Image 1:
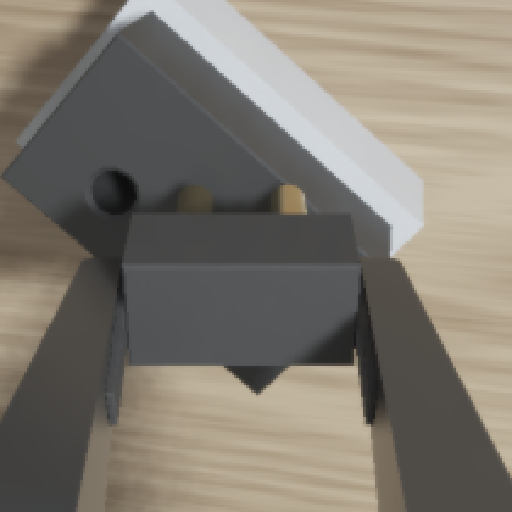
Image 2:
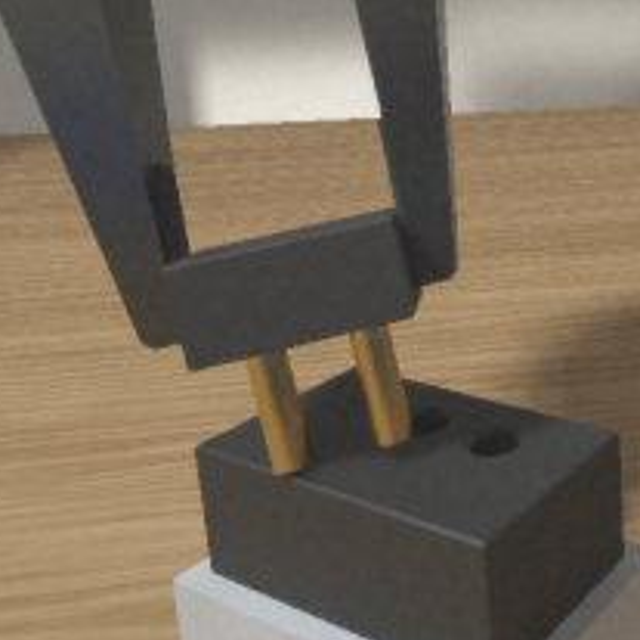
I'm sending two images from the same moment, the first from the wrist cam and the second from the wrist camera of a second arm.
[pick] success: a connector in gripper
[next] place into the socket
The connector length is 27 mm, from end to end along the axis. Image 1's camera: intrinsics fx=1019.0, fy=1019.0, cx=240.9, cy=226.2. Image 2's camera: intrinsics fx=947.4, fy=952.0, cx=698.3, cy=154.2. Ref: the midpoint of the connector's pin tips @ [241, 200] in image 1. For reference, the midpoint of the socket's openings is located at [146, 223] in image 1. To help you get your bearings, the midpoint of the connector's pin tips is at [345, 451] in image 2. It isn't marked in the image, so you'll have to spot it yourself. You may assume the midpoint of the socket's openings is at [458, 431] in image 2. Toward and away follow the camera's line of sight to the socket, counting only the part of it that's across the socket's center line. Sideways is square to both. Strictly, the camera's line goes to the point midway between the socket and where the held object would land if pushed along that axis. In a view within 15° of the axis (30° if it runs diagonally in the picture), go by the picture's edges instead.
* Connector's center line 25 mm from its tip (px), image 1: [241, 305]
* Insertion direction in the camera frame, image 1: [0.16, -0.35, 0.92]
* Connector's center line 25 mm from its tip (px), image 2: [295, 254]
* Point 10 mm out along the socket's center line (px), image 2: [452, 359]
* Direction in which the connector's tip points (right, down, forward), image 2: [0.20, 0.97, 0.10]
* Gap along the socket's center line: 1.6 mm
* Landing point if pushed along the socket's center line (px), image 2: [346, 462]
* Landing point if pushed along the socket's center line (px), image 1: [243, 197]

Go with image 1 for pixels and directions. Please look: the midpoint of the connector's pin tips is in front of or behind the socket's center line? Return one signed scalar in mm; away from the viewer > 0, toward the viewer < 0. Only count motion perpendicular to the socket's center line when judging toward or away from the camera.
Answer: -10.5

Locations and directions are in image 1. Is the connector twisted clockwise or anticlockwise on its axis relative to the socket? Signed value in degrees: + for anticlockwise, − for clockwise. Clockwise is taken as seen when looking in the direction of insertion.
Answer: 40

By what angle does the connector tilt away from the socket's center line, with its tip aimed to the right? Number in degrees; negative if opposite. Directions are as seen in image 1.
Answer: -12

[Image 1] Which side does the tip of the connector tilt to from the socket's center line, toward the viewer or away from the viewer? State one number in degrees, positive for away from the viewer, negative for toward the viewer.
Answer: -3

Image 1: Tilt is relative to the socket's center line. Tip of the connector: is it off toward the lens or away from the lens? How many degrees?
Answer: Toward the lens, 3°
